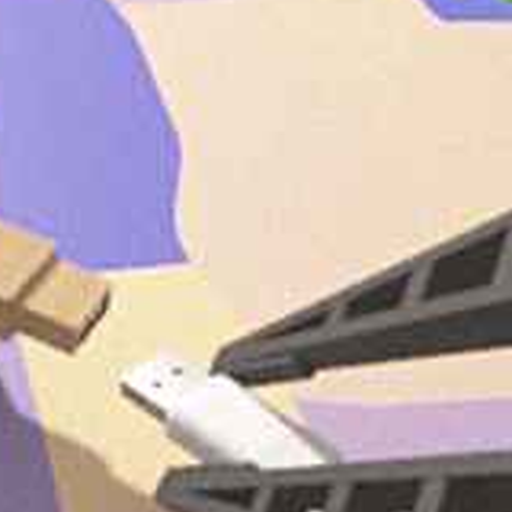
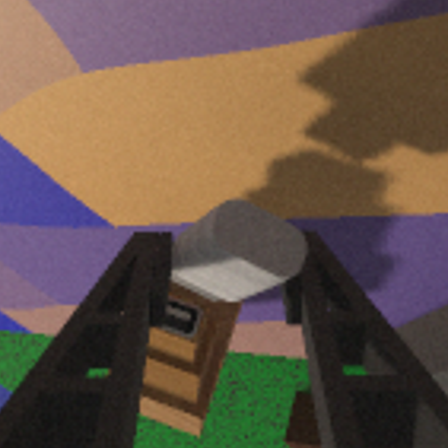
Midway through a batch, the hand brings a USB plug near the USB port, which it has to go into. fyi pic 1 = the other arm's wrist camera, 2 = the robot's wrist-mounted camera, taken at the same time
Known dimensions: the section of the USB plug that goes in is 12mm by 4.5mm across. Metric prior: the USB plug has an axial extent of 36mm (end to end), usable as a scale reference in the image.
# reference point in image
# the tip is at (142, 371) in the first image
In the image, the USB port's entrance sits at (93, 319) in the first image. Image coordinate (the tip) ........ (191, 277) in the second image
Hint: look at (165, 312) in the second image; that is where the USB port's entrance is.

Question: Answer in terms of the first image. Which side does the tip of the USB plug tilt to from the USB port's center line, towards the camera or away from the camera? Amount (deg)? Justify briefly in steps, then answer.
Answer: If it were straight, the USB plug would be seen about 78° from end-on
It's seen about 62° from end-on
Its tail end leans 78 - 62 = 16° towards the camera, so its tip points away from the camera
Answer: 16° away
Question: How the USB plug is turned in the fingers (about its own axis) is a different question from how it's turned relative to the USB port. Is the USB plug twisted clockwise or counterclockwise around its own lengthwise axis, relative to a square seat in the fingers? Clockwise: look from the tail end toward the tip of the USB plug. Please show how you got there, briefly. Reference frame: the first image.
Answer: Across its tip, its midline runs from (119, 385) to (164, 356)
Square in the fingers, that would run from (120, 394) to (164, 348)
So it's rolled about 23° clockwise
Answer: Clockwise
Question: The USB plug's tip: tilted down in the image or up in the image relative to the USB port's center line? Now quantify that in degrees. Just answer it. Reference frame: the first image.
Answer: 9° up
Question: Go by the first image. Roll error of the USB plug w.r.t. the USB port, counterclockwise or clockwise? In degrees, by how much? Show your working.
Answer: Across its tip, its midline runs from (119, 385) to (164, 356)
Matched to the USB port, that would run from (119, 386) to (164, 356)
So it's rolled about 2° clockwise
Answer: 2° clockwise
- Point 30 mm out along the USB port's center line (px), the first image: (250, 385)
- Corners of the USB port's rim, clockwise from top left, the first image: (110, 290), (107, 309), (77, 348), (79, 329)
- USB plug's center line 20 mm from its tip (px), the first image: (231, 431)
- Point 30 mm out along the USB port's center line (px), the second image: (165, 249)
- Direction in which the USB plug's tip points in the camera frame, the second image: [-0.30, 0.42, 0.85]
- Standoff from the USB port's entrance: 12.0 mm
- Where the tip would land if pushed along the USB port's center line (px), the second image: (189, 300)
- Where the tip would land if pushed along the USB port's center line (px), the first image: (82, 345)
